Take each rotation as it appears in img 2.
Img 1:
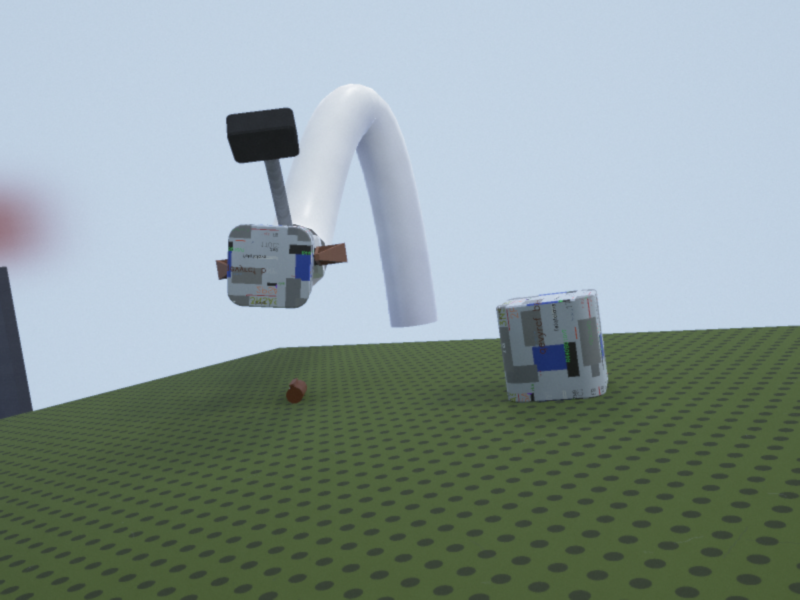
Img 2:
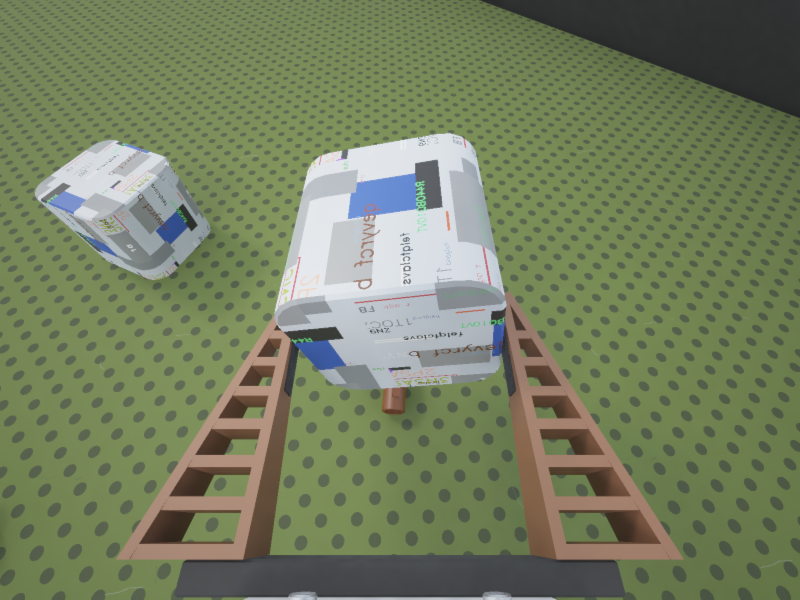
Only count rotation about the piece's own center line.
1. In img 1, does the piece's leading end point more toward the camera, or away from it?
Toward
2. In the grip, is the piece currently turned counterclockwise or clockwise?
Counterclockwise
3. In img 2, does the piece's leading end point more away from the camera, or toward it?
Away
